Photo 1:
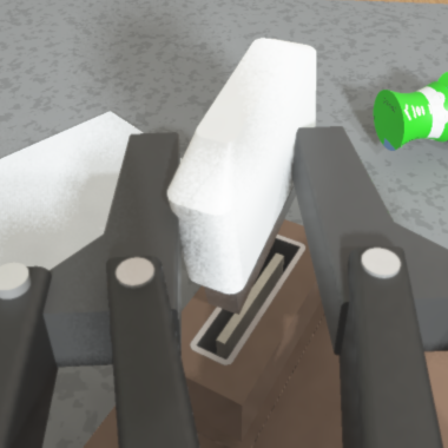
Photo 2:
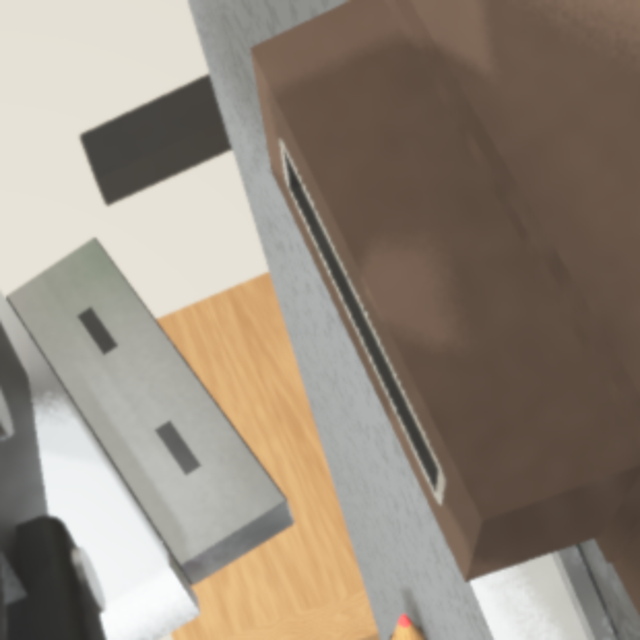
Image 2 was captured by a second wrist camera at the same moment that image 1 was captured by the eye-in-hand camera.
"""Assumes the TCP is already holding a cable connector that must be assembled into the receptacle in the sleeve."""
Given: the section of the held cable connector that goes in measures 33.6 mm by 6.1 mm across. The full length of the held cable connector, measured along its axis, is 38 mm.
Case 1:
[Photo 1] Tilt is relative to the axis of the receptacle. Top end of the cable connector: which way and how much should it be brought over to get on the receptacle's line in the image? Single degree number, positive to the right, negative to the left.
5°

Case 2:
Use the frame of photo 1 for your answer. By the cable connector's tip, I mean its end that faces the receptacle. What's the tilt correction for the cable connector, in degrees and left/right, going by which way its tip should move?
5° left

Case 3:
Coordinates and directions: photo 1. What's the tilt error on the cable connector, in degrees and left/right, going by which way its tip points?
5° right

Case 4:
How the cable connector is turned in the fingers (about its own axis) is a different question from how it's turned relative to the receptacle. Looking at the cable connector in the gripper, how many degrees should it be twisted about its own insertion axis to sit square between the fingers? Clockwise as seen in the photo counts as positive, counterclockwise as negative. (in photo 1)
-28°

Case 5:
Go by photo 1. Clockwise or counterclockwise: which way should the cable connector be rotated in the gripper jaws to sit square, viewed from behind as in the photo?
Counterclockwise

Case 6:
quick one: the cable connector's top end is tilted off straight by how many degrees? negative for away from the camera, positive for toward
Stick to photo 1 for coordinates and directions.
+11°

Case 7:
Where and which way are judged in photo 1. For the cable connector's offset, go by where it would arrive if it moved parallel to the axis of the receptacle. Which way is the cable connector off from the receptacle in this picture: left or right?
right

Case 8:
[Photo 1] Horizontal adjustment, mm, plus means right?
-1 mm

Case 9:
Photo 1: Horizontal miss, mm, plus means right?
1 mm

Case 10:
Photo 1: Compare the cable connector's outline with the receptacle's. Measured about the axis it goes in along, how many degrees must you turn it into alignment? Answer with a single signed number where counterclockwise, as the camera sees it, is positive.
-4 degrees
